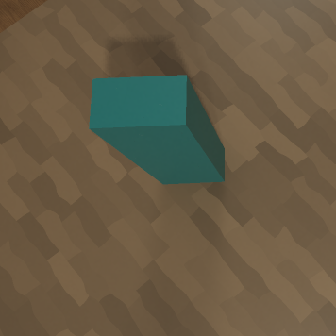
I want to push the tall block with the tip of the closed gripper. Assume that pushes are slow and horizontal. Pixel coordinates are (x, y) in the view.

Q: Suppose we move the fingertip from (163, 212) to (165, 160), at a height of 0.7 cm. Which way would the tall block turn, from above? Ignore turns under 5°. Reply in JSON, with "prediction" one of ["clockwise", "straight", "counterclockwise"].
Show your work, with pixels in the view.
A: In the view, it goes mostly up.
The center of mass is at (172, 140). Projected to the push's height, it's at (192, 164).
The push's line passes left of the center of mass.
Pushing up, left of the center of mass, turns it clockwise.
Answer: {"prediction": "clockwise"}
